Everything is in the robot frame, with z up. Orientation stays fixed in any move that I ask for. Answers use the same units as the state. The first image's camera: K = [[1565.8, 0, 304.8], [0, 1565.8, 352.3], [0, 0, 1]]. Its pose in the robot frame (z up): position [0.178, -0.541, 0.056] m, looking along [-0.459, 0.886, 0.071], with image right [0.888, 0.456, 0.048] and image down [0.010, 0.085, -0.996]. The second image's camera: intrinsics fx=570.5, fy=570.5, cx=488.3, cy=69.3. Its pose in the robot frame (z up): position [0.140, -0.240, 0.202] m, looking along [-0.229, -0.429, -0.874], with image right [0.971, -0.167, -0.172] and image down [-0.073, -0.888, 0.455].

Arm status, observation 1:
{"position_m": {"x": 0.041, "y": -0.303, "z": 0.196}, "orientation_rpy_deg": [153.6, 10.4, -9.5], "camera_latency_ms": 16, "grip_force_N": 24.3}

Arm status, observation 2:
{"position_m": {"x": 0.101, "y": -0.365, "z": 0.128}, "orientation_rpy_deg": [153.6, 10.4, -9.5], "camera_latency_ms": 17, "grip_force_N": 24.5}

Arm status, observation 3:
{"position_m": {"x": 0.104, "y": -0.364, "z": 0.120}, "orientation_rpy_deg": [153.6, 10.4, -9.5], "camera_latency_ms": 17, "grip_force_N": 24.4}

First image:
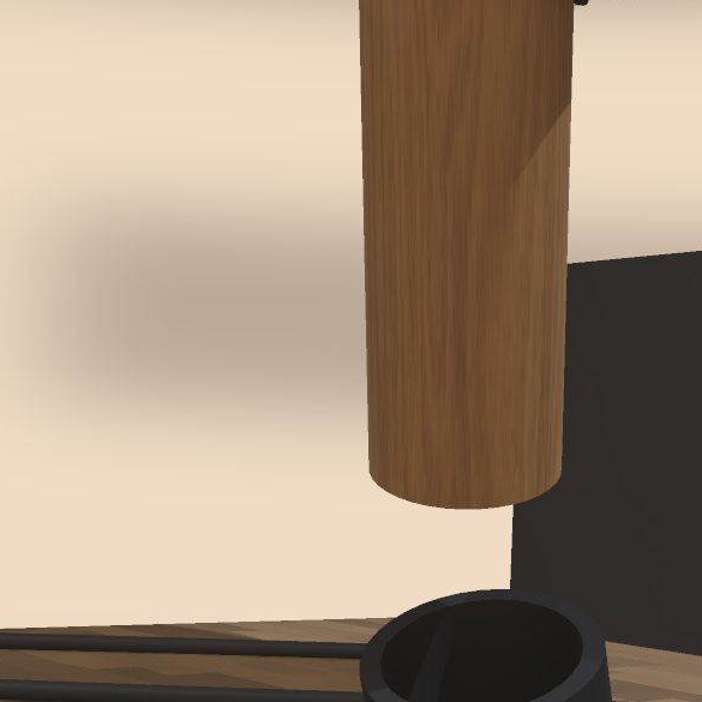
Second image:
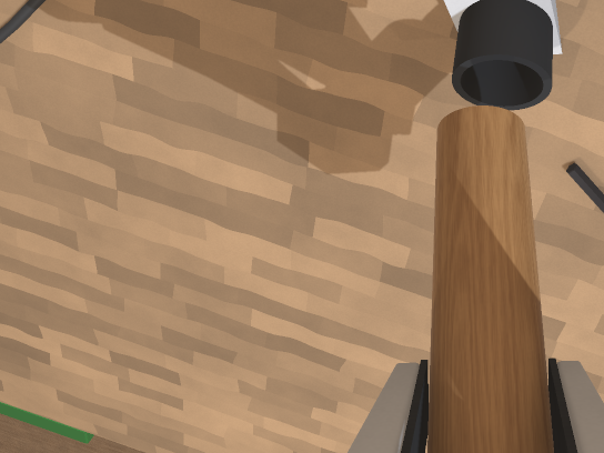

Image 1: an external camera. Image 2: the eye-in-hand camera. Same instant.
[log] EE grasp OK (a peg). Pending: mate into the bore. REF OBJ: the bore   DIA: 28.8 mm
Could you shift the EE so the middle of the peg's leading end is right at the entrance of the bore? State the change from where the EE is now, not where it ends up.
{"x": 0.003, "y": 0.002, "z": -0.026}
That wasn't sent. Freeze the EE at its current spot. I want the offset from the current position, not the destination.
{"x": 0.000, "y": 0.000, "z": 0.000}
